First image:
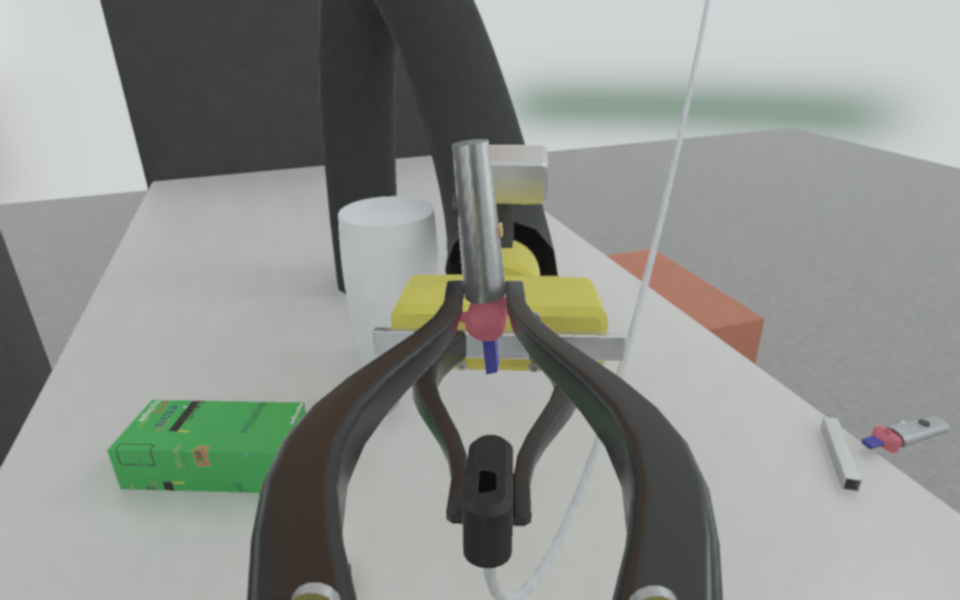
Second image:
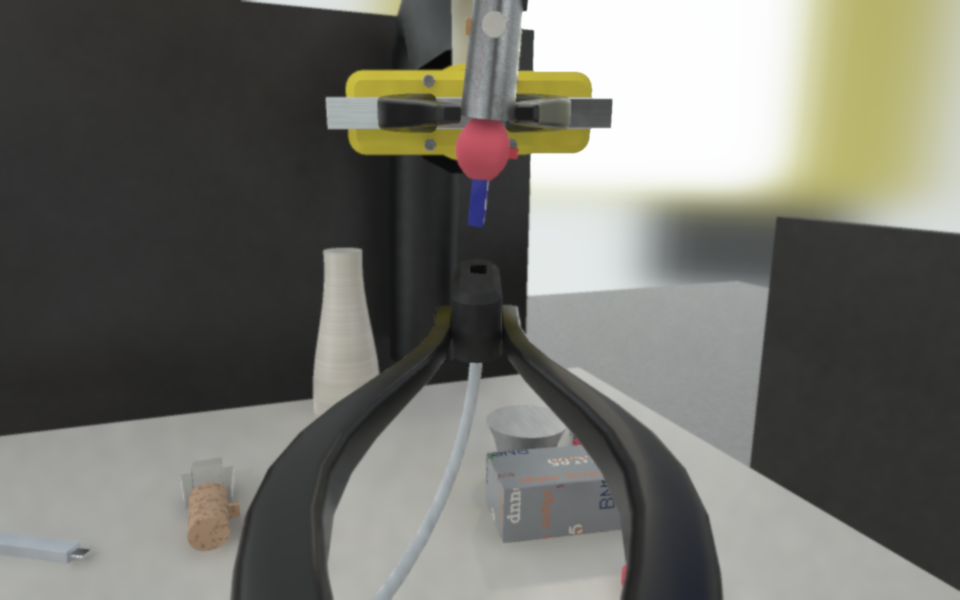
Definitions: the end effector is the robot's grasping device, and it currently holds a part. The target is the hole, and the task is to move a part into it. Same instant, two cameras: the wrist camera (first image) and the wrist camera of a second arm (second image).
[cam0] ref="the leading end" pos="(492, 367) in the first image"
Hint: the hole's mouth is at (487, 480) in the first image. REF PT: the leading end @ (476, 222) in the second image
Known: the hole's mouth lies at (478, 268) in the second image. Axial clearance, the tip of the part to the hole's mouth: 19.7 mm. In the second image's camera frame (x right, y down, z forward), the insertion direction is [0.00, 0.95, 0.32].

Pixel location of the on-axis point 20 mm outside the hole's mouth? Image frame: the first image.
(487, 414)

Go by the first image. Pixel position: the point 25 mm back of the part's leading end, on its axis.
(485, 290)

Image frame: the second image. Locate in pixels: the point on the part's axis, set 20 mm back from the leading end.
(485, 136)

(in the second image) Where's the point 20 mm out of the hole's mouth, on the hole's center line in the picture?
(478, 199)

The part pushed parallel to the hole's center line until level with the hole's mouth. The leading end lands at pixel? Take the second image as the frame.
(476, 301)

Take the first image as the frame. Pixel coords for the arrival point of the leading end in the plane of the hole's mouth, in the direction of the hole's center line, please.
(492, 425)

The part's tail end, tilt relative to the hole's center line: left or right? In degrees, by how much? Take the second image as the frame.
6 degrees right

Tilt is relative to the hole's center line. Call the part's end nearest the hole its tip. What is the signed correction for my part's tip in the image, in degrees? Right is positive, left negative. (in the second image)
6°

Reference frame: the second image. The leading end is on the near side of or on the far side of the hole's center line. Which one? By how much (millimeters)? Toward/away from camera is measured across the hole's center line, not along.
29 mm to the near side

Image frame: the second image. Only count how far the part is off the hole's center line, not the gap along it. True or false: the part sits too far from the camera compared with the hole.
False

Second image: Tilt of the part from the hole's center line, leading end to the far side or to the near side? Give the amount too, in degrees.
1 degree to the near side

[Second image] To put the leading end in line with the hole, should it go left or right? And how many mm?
0 mm
